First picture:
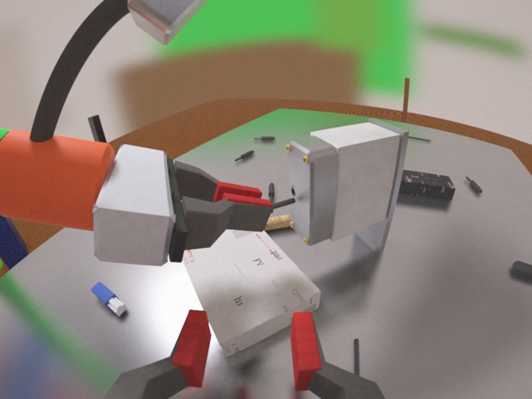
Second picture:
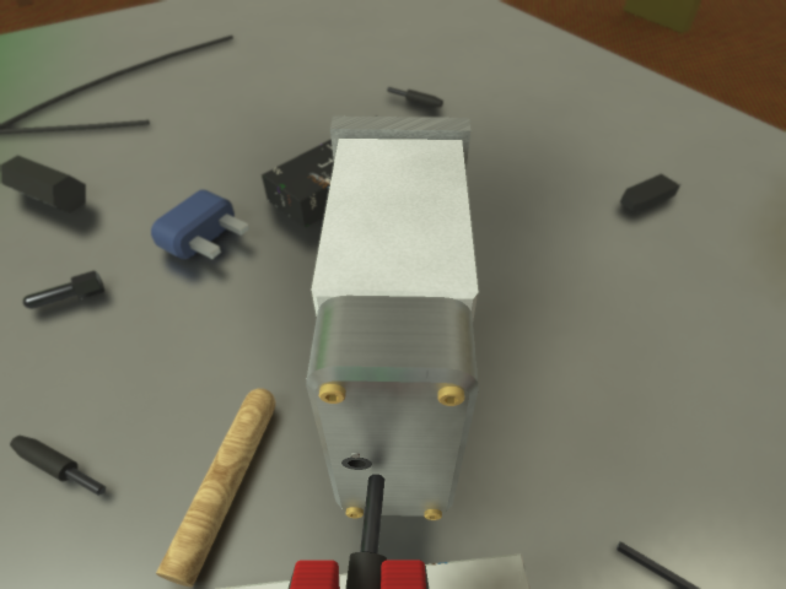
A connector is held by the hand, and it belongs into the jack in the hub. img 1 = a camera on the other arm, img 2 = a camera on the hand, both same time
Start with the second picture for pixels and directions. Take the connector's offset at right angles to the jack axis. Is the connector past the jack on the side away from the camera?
Yes
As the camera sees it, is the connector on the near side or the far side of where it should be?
the far side
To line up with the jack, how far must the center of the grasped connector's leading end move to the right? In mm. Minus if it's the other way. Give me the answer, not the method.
-5
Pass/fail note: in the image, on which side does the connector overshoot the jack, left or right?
Right
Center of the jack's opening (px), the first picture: (293, 191)
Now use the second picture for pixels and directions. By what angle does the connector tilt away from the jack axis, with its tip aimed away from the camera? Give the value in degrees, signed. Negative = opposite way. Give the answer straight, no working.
-2
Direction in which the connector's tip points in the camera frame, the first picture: [0.94, -0.27, 0.21]
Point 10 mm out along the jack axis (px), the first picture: (280, 195)
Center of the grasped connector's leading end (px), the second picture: (376, 476)
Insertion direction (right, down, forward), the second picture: [0.02, -0.76, 0.65]
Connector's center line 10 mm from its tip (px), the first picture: (281, 204)
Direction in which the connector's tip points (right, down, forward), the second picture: [0.08, -0.77, 0.63]
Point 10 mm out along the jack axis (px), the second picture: (353, 506)
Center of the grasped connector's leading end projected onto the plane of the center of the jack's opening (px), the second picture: (377, 470)
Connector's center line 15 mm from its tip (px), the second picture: (369, 542)
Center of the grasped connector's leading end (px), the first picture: (294, 200)
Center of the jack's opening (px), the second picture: (356, 463)
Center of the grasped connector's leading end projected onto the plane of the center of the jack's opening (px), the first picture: (296, 199)
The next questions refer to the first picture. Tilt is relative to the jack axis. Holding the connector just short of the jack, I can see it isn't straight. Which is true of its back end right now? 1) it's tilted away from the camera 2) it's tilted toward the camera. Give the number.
1
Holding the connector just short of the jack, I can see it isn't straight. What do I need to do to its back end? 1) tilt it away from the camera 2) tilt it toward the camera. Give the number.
2
